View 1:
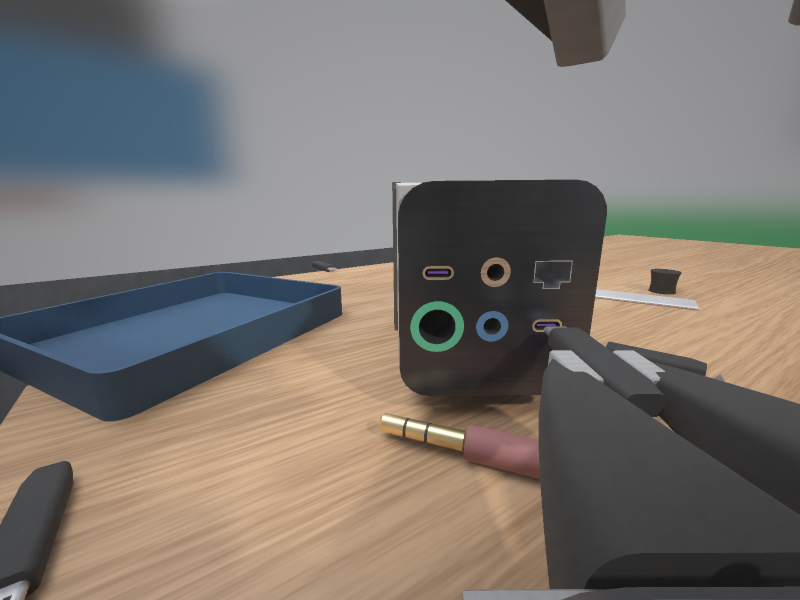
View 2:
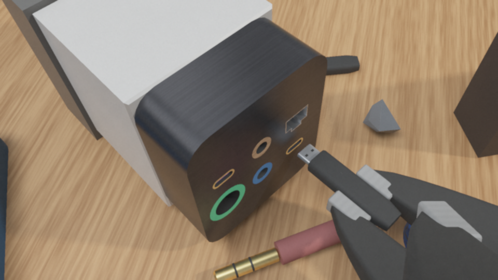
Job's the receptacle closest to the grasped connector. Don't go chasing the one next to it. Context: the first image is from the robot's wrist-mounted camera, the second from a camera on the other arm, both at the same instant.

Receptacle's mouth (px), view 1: (547, 325)
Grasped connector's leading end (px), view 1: (555, 329)
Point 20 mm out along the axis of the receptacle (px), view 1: (573, 348)
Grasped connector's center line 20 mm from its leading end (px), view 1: (584, 354)
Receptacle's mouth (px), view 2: (294, 145)
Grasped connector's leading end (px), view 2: (303, 149)
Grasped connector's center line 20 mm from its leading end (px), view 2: (339, 178)
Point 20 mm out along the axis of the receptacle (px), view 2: (329, 174)
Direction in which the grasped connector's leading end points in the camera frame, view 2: [-0.68, -0.58, 0.44]
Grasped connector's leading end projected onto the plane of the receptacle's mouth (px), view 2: (296, 144)
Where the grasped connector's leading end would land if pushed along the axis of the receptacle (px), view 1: (550, 325)

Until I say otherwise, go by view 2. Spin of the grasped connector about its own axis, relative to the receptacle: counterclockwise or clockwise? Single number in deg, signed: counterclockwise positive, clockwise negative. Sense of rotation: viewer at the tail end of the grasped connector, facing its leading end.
-1

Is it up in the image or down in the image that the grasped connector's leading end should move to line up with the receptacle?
Down

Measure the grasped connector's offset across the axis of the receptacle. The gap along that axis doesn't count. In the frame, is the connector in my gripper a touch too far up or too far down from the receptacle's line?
up

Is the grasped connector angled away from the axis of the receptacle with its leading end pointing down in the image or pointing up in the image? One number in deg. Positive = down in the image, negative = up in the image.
0

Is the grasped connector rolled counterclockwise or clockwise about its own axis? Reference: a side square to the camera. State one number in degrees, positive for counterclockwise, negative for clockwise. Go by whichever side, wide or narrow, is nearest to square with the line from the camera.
-28

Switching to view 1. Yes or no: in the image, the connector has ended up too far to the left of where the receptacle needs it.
No
